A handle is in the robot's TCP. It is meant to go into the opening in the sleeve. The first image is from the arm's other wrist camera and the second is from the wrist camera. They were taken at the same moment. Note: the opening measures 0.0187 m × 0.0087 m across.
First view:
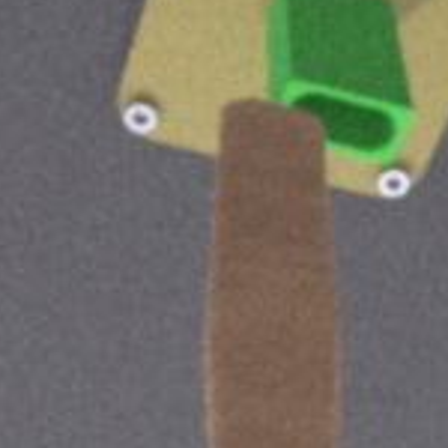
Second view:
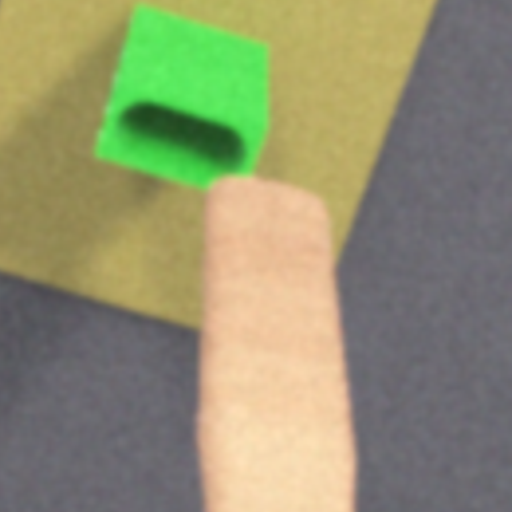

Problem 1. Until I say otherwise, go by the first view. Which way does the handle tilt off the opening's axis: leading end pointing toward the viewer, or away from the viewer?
away

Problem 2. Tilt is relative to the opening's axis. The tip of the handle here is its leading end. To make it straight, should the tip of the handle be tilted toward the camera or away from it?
The tip should be tilted 5° toward the camera.
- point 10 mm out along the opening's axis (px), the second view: (177, 167)
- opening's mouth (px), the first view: (341, 122)
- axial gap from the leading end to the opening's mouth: 5 mm
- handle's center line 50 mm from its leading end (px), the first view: (272, 299)
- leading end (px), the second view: (265, 194)
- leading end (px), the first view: (271, 112)
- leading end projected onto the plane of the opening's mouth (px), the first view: (270, 94)
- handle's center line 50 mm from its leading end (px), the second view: (274, 395)
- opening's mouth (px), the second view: (180, 141)

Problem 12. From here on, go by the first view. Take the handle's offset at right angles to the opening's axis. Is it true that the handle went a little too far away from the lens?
No
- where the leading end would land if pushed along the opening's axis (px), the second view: (265, 179)
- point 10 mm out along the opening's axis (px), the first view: (345, 157)

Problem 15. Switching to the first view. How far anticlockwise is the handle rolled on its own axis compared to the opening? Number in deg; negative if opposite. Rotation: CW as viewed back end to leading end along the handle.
4
